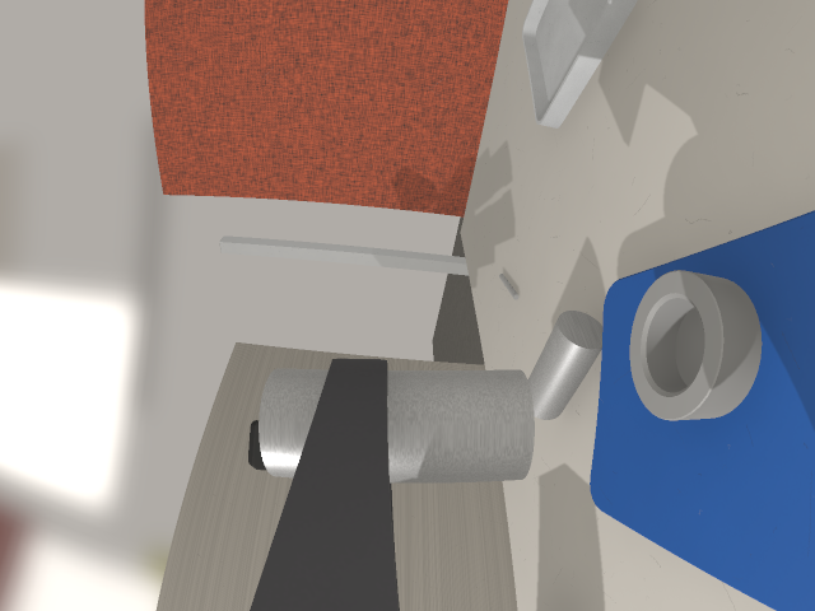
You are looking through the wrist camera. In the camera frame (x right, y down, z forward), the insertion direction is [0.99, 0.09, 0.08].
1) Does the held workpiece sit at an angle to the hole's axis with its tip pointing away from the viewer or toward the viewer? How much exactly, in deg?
toward, 6 deg
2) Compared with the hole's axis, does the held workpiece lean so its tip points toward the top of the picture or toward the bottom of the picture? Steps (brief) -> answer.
Tip at (519,424)
50 mm back along its center line: (304,424)
If it were straight, that would be at (300,410)
The difference has a component of 16.4 px toward the bottom of the picture
At about 4.31 px/mm, that's 16.4 / 4.31 = 3.8 mm
Its tail end leans asin(3.8 / 50) = 4° that way, so its tip points toward the top of the picture
Answer: up
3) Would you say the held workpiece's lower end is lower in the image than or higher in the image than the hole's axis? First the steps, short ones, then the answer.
Tip at (519,424), hole at (670,344)
Gap along the axis ≈ 45.2 mm
Pushed straight in, it lands at (667,422)
Its miss has a component of 78.1 px toward the bottom of the picture
Scale that way ≈ 3.64 px/mm
Offset = 78.1 / 3.64 = 21.5 mm
Answer: lower
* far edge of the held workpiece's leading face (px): (507,418)
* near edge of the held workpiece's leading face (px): (534,432)
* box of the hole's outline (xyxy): [643, 297, 701, 392]
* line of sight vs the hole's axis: 49 deg
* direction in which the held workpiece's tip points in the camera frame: [1.00, 0.00, -0.02]
